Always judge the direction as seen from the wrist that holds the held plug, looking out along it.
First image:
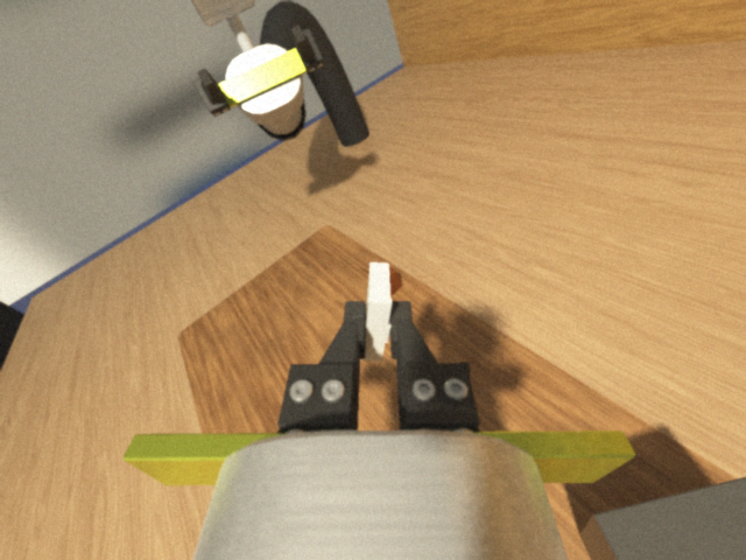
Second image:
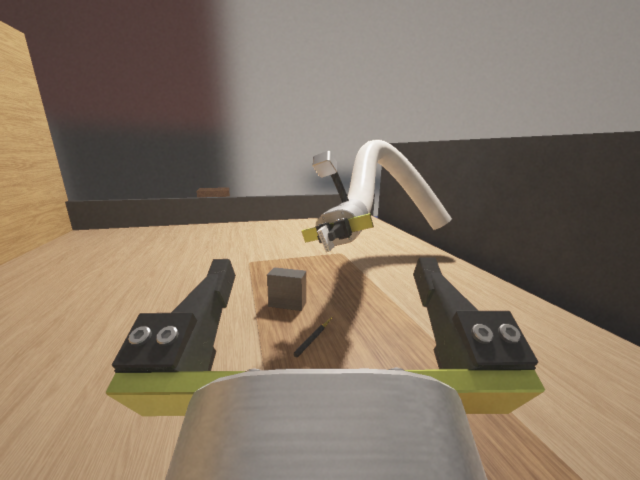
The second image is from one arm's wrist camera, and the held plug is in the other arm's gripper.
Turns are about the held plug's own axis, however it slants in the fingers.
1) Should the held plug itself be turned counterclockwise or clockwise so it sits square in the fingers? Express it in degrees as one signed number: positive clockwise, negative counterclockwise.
-5
